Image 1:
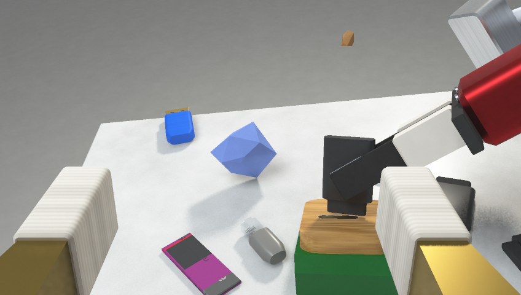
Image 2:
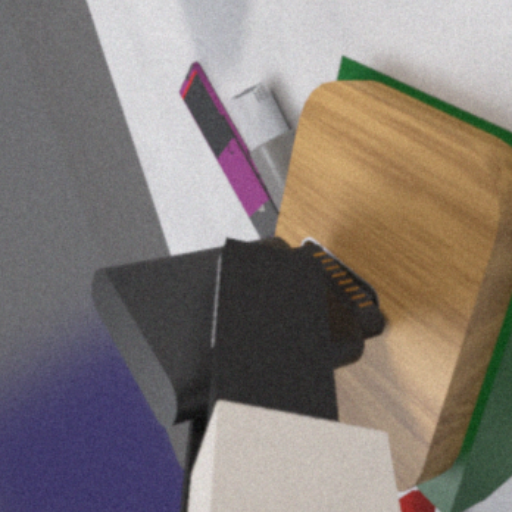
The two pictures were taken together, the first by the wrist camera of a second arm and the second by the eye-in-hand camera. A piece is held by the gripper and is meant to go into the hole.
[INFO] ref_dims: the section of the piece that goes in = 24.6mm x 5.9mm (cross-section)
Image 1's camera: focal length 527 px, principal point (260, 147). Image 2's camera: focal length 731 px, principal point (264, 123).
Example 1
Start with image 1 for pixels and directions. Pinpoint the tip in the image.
(346, 212)
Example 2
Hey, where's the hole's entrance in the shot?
(337, 217)
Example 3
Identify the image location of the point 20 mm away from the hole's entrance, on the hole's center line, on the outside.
(337, 186)
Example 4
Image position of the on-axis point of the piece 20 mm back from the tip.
(347, 182)
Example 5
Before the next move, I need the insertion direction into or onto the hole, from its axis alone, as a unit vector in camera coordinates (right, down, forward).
[0.04, 0.98, 0.19]
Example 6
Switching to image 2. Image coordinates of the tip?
(345, 287)
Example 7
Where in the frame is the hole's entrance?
(337, 275)
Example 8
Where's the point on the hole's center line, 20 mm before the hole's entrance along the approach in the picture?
(259, 291)
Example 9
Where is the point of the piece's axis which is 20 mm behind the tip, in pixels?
(266, 307)
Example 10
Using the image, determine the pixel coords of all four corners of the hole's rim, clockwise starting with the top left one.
(305, 234), (380, 294), (373, 321), (299, 259)
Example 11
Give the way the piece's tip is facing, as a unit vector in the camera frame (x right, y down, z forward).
[0.79, -0.05, 0.61]
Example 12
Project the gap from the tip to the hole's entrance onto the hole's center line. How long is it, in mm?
2.6 mm
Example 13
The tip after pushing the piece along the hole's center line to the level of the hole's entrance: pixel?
(354, 285)
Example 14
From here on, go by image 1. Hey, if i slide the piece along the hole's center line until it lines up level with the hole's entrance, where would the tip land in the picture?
(346, 216)
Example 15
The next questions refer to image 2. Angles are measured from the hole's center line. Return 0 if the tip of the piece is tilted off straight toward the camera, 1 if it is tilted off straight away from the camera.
1
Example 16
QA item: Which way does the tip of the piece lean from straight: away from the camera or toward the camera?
The tip leans 2° away from the camera.
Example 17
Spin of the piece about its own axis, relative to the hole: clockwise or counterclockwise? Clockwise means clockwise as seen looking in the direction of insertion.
Clockwise
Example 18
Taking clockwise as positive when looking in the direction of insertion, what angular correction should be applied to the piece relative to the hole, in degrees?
-11°
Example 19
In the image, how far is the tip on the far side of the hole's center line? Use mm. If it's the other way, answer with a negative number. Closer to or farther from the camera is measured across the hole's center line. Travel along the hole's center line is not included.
-4.7
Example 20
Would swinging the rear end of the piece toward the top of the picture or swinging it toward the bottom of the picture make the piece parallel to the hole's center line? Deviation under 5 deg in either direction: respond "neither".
neither
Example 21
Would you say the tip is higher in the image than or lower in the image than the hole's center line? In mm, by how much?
2.6 mm lower
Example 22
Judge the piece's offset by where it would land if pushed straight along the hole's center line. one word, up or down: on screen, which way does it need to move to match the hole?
up
